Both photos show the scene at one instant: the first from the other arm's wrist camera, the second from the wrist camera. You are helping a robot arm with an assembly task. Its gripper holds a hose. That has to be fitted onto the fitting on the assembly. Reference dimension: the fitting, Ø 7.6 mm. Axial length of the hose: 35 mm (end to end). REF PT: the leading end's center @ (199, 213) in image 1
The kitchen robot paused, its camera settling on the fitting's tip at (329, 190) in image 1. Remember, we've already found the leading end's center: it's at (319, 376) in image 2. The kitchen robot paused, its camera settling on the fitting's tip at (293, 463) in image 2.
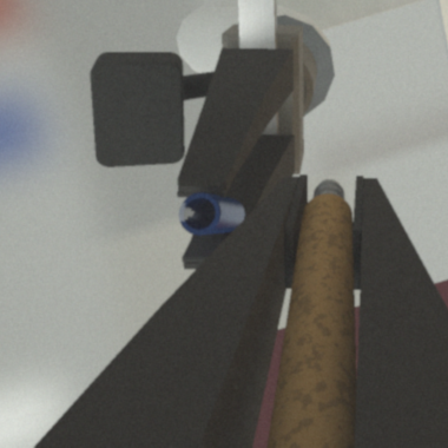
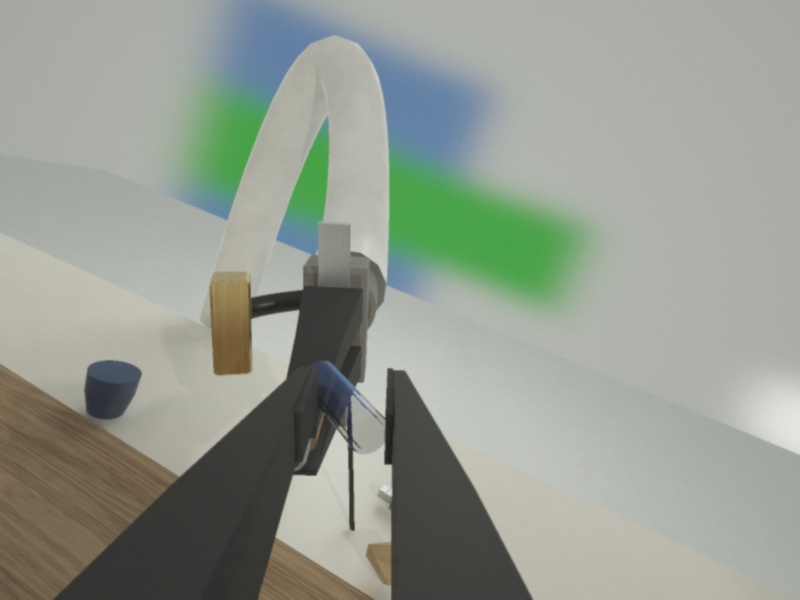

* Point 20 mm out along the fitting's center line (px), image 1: (331, 159)
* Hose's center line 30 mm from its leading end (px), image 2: (361, 425)
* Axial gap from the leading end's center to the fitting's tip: 0.005 m
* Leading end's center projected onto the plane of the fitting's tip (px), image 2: (321, 370)
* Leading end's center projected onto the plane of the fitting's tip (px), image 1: (195, 222)
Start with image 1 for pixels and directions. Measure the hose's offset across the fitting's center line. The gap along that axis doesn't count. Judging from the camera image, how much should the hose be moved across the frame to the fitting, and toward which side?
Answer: 29 mm toward the right
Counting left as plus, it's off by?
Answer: 29 mm
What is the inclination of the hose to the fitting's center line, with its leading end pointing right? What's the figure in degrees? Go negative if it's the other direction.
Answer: -8.3
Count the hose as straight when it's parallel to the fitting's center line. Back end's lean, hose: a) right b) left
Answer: a
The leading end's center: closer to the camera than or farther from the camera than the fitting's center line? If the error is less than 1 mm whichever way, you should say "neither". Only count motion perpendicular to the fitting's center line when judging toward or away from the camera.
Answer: Farther
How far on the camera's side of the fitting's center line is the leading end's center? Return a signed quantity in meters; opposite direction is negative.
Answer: -0.018
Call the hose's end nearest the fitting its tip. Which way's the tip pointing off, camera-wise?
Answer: Toward the camera.
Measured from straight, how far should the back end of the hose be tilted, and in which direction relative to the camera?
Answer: 27.0°, toward the camera
